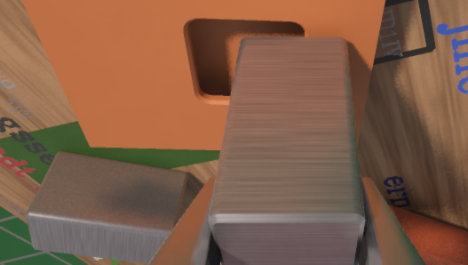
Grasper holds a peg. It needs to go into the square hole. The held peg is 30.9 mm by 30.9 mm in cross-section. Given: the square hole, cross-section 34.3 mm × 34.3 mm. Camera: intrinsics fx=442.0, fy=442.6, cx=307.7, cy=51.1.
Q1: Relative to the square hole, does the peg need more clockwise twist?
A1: Yes.
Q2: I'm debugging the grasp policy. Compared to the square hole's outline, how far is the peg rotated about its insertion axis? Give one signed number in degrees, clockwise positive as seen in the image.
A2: -2.5°
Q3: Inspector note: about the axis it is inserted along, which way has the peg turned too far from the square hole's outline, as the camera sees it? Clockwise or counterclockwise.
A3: counterclockwise
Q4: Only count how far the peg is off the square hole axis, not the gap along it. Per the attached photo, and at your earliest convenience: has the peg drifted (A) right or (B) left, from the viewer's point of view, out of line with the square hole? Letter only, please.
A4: A
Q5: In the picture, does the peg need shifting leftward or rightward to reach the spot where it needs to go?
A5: It needs shifting leftward.
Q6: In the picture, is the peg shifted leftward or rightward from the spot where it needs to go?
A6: It's shifted rightward.
